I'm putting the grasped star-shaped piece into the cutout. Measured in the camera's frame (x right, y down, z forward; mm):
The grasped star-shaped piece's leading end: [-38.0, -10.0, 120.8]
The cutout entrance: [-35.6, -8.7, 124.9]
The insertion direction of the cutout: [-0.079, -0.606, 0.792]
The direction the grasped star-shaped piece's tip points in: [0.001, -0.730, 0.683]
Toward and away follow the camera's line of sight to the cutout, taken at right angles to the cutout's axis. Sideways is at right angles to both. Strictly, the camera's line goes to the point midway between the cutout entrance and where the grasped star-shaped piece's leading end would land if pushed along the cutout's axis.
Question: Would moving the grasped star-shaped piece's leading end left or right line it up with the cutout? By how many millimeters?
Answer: Right, 3.9 mm

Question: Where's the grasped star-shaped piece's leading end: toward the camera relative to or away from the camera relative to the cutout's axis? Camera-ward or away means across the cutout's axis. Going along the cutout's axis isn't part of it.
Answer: Toward

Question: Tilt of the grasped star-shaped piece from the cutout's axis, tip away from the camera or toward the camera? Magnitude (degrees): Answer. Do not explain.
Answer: Toward, 11 degrees
